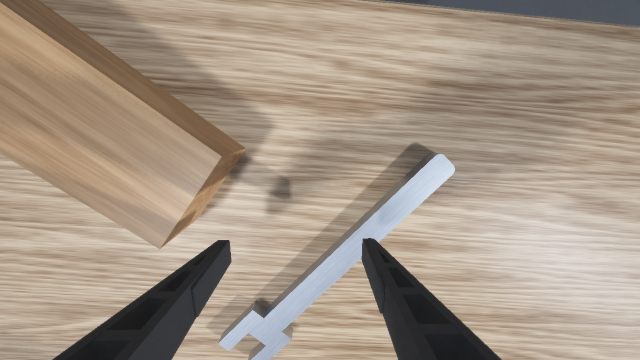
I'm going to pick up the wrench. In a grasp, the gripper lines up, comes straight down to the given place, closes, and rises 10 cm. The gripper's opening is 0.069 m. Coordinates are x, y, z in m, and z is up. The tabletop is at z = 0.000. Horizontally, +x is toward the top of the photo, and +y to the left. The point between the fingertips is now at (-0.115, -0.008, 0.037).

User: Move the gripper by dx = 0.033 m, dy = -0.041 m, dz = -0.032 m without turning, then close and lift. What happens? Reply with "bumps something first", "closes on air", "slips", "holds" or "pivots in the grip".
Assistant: bumps something first

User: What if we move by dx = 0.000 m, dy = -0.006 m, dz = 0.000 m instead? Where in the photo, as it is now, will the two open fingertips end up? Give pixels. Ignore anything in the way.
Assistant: (241, 250) and (372, 249)

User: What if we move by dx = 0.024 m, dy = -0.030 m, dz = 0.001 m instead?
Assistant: (285, 208) and (422, 207)

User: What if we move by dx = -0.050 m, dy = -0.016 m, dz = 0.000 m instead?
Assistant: (265, 330) and (385, 328)

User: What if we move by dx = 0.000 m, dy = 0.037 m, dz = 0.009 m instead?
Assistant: (146, 261) and (289, 259)
